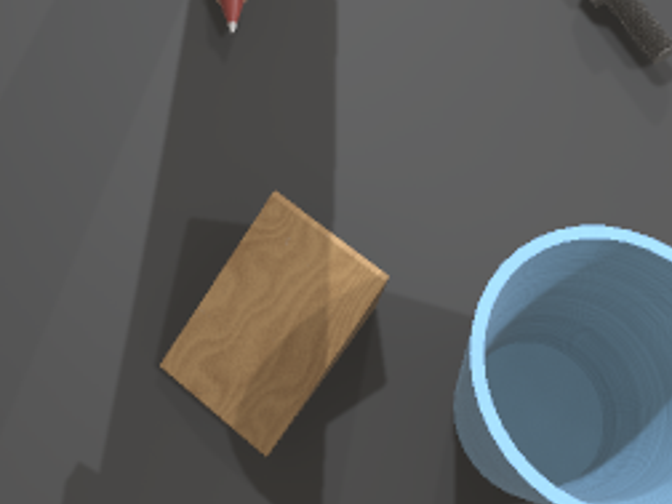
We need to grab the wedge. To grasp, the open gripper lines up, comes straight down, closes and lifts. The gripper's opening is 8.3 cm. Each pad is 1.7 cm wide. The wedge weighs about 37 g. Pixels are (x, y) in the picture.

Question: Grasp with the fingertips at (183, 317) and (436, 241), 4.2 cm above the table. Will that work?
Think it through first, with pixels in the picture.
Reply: Way in: clear.
Between the pads: nothing. They close 0.2 cm short of it.
Answer: No
